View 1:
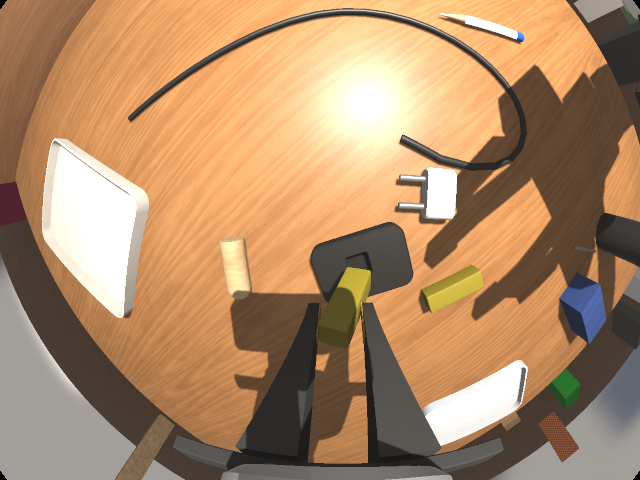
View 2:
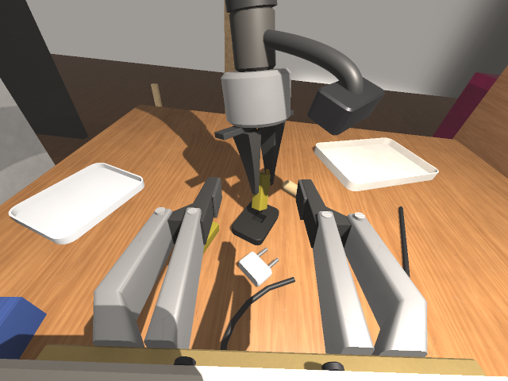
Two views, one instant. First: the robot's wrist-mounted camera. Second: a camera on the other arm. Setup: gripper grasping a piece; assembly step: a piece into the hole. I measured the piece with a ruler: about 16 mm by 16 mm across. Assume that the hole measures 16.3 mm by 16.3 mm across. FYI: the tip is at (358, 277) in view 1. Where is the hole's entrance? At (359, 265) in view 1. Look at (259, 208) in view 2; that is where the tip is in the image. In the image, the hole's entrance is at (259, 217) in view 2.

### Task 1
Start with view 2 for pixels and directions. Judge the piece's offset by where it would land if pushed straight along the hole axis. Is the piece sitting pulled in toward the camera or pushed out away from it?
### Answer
Pushed out away from the camera, 2.9 mm.

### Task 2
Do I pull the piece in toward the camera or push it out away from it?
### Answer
Pull it in toward the camera, 2.9 mm.

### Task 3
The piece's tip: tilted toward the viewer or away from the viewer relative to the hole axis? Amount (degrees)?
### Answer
Toward, 26°

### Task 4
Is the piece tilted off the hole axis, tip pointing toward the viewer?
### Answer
Yes

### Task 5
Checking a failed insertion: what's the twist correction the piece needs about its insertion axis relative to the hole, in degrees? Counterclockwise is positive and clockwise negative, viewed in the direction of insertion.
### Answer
17°

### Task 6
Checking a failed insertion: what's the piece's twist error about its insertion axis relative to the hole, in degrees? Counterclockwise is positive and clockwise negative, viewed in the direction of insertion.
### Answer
-17°
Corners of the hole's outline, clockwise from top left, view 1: (344, 258), (367, 251), (373, 272), (351, 279)
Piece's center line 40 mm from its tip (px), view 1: (338, 325)
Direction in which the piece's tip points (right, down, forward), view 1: [0.38, -0.51, 0.77]
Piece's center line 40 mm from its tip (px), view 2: (262, 180)
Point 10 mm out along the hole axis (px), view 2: (259, 212)
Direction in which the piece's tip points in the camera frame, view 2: [-0.09, 0.96, 0.25]
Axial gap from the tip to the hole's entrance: 14.6 mm
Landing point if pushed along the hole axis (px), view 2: (258, 215)
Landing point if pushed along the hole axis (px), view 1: (357, 269)

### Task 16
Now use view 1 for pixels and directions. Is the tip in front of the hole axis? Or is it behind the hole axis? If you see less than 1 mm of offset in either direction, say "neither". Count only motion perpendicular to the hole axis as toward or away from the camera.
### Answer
Behind

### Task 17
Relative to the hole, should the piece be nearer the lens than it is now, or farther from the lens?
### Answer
Nearer
